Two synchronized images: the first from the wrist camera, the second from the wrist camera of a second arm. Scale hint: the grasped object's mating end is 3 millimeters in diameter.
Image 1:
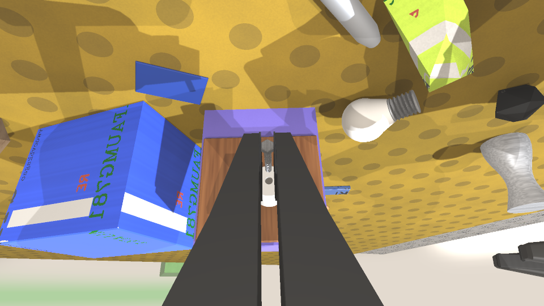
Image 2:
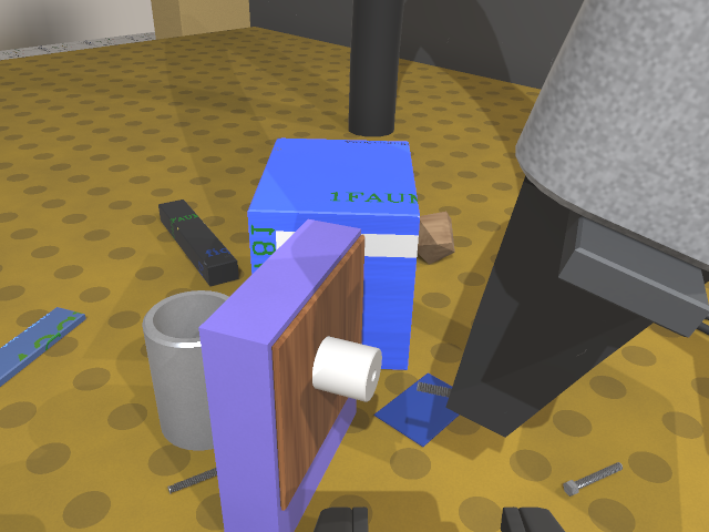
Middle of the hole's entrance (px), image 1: (268, 180)
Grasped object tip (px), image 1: (268, 169)
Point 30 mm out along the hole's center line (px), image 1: (268, 152)
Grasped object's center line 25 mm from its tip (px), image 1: (267, 145)
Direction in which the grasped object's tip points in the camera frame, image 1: [0.02, 0.41, 0.91]
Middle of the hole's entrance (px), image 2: (373, 375)
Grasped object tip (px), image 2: (417, 386)
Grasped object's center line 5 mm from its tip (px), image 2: (434, 389)
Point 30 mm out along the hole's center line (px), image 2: (472, 400)
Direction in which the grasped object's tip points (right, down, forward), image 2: [-0.94, -0.14, 0.31]
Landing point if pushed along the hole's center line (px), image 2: (373, 375)
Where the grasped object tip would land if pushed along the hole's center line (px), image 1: (268, 180)
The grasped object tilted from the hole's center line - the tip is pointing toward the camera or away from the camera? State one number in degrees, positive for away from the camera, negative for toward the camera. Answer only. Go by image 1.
3
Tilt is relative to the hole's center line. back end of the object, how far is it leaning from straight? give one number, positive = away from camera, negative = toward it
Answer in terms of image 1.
-3°
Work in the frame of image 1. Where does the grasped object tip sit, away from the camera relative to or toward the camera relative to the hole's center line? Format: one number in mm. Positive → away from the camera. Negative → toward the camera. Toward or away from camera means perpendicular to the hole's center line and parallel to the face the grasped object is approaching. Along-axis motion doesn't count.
-0.1
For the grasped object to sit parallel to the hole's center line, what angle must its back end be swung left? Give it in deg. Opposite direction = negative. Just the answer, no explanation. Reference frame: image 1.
0
